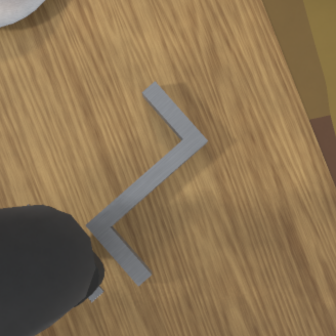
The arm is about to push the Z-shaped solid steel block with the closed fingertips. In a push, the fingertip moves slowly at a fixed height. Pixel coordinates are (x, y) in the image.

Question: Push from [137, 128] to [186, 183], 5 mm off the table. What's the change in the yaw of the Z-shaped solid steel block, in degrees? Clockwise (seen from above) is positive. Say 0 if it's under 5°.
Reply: 28
